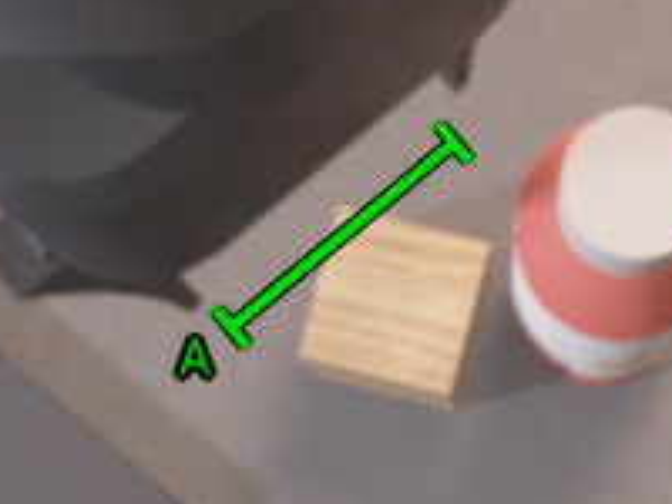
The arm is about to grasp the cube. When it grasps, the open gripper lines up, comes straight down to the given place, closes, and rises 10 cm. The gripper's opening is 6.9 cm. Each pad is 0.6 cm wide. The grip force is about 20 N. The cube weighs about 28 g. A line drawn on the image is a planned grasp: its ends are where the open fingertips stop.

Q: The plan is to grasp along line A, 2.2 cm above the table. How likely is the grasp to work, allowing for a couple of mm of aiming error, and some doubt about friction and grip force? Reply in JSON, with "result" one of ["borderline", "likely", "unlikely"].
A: {"result": "unlikely"}
